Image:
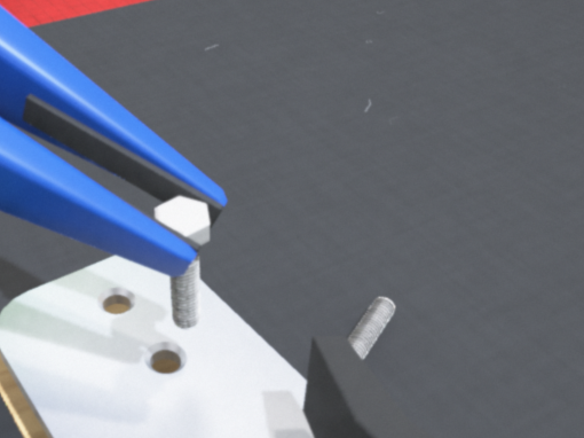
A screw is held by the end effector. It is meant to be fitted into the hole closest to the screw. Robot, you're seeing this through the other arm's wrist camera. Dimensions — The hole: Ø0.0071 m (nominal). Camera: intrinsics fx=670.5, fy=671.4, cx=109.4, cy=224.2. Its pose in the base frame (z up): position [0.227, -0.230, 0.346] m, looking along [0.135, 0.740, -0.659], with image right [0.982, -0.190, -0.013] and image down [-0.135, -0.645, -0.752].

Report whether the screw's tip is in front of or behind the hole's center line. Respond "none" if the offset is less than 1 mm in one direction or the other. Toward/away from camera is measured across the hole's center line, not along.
In front
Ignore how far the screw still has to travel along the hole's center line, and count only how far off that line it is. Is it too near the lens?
Yes
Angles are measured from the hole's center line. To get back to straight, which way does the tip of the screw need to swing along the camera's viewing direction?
Toward the camera
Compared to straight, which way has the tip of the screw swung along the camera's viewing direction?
Away from the camera
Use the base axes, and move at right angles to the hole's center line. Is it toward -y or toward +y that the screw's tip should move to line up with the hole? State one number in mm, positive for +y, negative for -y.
3.2
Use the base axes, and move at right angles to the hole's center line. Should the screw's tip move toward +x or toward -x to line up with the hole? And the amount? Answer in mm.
-x, 3.7 mm
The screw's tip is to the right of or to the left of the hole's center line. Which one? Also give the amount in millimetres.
Right, 4.4 mm
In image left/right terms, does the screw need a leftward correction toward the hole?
Yes
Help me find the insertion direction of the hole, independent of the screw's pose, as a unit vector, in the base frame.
[0.03, -0.08, -1.00]
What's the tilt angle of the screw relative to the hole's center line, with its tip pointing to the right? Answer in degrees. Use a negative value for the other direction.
3
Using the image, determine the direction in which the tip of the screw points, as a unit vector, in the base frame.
[0.10, 0.01, -1.00]
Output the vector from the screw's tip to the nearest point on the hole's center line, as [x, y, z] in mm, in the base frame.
[-3.7, 3.2, -0.3]
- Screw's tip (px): (186, 319)
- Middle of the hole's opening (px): (165, 357)
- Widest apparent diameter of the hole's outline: 32 px
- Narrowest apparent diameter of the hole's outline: 24 px
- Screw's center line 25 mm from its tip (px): (182, 232)
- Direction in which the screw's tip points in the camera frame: [0.11, 0.73, 0.68]
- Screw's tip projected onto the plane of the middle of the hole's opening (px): (185, 365)
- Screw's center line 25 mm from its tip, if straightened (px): (188, 223)
